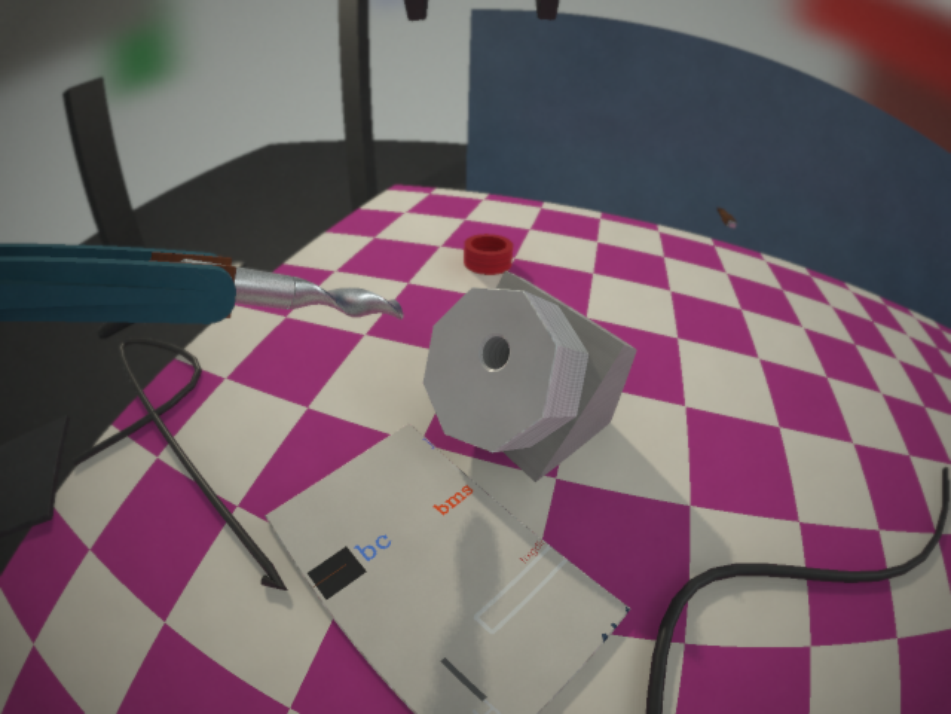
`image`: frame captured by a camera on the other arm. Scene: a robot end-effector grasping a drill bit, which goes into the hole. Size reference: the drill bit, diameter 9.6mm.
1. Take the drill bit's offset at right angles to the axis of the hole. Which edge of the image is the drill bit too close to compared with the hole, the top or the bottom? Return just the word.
top
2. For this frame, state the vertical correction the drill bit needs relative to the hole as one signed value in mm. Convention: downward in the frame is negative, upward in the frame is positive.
-7 mm
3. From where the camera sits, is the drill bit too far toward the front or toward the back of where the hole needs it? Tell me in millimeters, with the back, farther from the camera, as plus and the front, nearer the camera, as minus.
+37 mm
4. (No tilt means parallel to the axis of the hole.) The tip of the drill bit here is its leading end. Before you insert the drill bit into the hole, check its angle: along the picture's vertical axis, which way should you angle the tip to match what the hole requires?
Down
